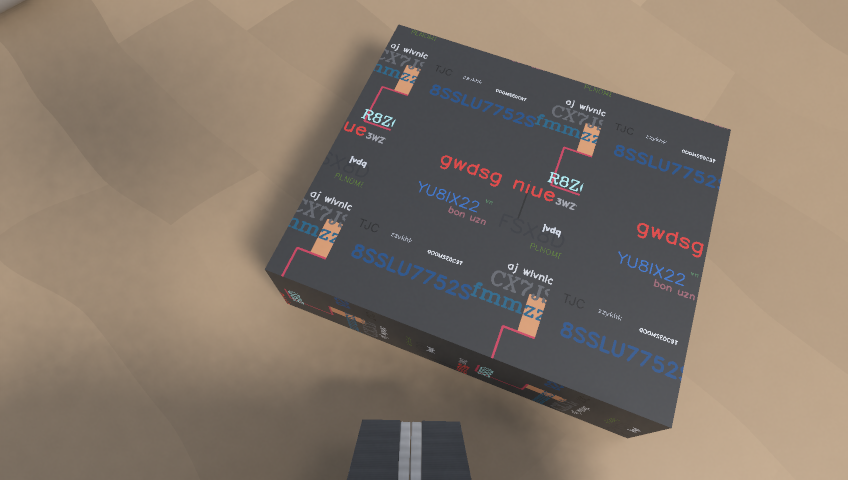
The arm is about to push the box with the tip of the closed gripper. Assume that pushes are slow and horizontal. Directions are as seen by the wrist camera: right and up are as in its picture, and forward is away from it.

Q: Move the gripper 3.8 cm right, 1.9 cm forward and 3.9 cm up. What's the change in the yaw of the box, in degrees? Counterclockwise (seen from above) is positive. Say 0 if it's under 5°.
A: 24
